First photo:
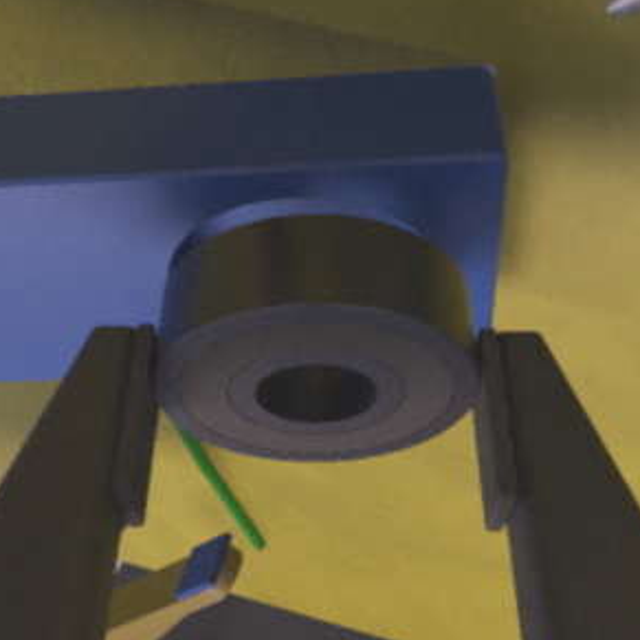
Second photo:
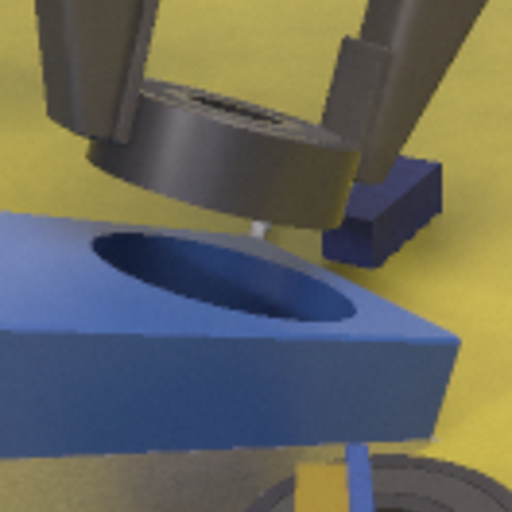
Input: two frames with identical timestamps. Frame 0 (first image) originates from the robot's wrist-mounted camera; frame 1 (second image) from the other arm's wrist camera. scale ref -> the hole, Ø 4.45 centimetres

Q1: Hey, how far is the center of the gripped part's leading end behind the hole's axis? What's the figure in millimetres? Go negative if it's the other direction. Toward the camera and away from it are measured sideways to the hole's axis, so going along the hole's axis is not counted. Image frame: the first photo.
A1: -11.3
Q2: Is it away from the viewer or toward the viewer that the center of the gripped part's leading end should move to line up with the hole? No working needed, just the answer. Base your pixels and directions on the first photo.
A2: away
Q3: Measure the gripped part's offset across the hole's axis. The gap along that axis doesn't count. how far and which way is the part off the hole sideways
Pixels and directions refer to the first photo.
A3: 1.6 mm right
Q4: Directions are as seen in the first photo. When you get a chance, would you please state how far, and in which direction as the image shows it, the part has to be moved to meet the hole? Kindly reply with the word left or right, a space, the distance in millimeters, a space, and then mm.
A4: left 1.6 mm
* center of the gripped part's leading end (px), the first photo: [315, 309]
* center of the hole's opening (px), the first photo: [305, 285]
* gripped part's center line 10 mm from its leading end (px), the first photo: [316, 371]
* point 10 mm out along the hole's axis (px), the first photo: [304, 340]
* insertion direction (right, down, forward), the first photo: [0.01, -0.76, 0.65]
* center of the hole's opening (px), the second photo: [225, 275]
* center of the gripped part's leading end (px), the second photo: [215, 189]
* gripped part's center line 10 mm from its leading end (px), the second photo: [229, 131]
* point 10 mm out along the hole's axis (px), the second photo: [240, 216]
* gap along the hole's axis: 11.6 mm
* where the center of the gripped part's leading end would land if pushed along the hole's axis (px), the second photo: [198, 255]
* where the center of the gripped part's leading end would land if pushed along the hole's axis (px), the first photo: [316, 244]
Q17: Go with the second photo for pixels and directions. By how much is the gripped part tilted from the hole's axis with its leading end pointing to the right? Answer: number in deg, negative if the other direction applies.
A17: -1
